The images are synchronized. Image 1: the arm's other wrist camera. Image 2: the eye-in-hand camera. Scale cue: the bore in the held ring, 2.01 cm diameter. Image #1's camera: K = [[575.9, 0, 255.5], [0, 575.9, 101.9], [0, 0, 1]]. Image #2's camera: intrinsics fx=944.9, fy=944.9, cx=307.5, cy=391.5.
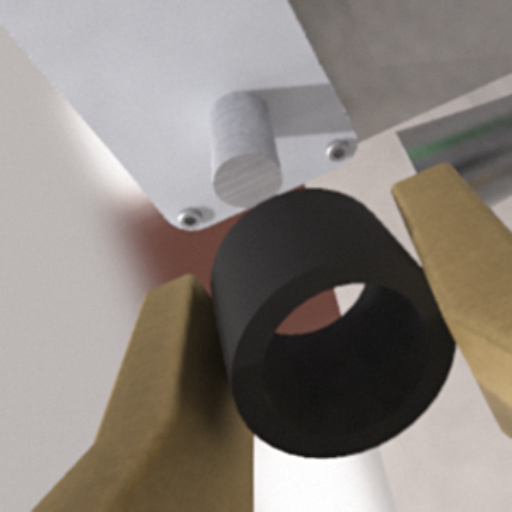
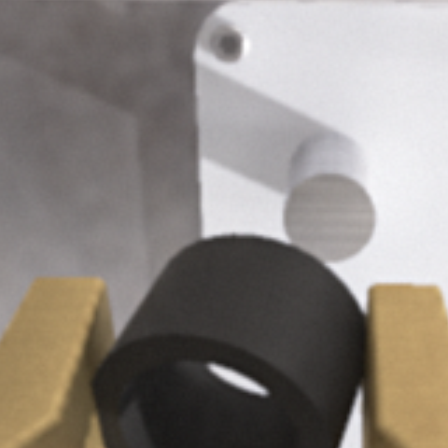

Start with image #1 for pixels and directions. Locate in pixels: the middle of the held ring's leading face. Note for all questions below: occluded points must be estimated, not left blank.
(302, 273)
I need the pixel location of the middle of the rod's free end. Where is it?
(247, 181)
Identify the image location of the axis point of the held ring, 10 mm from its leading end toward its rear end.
(324, 315)
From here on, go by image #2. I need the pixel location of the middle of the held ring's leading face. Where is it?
(260, 330)
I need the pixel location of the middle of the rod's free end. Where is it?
(329, 219)
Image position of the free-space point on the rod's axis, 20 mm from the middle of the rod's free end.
(329, 273)
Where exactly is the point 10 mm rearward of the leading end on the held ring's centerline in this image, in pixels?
(234, 383)
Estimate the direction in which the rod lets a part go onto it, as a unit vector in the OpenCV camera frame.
[0.02, -0.49, 0.87]
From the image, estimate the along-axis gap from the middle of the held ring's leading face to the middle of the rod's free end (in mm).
29.2
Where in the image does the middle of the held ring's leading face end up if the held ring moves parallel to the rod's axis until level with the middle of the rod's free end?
(273, 242)
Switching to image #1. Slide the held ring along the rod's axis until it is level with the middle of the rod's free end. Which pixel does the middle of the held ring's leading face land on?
(277, 151)
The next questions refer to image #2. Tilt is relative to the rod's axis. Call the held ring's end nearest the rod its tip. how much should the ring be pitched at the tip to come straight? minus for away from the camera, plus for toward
-12.9°
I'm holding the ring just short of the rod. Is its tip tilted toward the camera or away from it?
Toward the camera.
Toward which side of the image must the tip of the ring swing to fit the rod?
Left
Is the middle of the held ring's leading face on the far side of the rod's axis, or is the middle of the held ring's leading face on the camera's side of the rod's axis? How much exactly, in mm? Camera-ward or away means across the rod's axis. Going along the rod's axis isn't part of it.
4.1 mm to the far side
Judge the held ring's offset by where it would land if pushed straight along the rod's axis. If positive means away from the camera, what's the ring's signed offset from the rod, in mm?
+4.1 mm
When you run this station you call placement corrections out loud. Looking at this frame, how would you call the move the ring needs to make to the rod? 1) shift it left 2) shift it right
2
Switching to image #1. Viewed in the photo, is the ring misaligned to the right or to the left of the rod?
Right
